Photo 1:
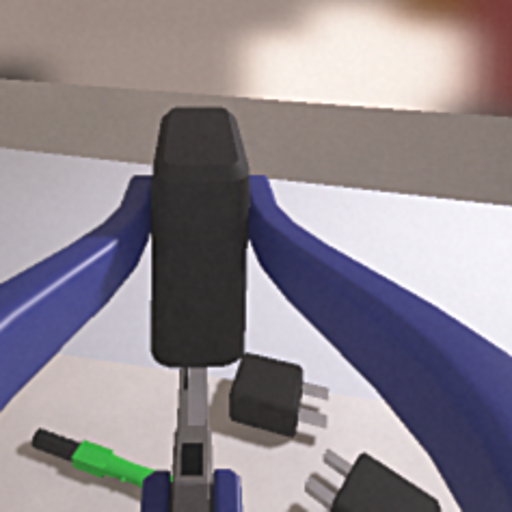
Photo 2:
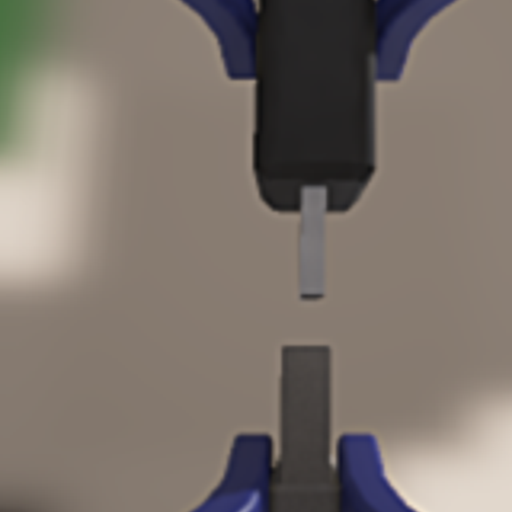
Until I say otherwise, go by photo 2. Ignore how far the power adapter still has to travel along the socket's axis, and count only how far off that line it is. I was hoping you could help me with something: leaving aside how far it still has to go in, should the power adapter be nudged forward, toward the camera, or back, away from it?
forward
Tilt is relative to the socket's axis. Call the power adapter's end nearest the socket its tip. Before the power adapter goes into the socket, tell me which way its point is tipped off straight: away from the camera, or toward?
Away
